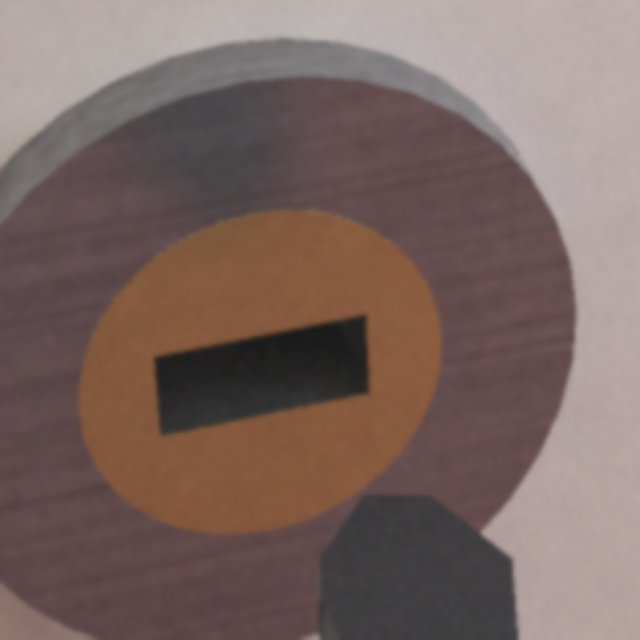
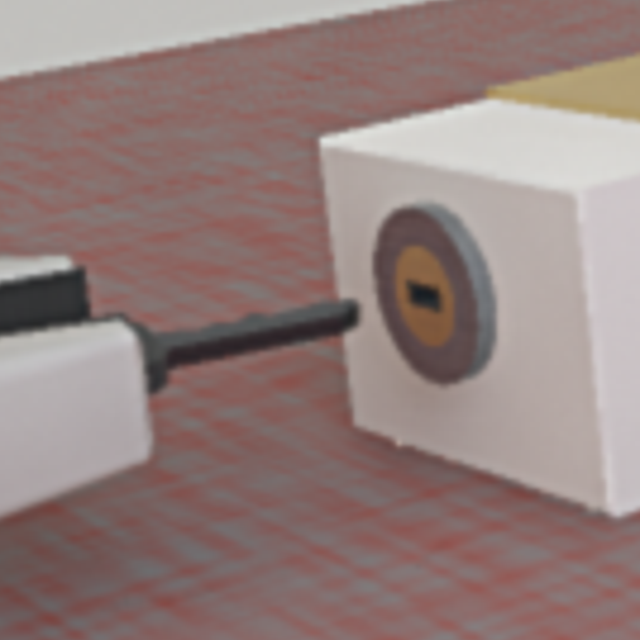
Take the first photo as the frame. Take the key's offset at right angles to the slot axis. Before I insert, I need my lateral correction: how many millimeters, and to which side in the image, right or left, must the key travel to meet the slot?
2.1 mm, left

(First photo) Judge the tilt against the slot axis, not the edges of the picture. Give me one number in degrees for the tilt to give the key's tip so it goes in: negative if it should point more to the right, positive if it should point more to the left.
+14°

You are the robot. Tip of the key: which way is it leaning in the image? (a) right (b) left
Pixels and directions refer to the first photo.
a

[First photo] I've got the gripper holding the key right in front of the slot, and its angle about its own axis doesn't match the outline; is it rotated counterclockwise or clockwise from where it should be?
It's rotated 4° clockwise from where it should be.
